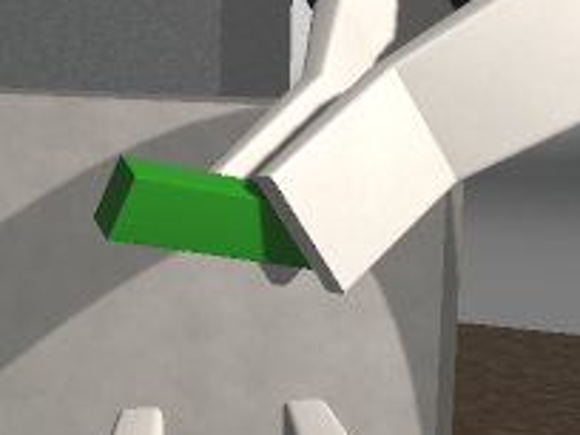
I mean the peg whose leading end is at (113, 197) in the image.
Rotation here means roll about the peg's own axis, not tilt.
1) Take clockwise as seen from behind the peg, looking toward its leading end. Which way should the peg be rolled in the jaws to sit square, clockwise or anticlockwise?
clockwise
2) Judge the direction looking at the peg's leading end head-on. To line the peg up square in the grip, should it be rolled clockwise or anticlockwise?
anticlockwise
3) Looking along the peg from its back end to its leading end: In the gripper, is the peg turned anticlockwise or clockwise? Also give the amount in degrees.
31° anticlockwise
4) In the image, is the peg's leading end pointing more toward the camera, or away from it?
toward
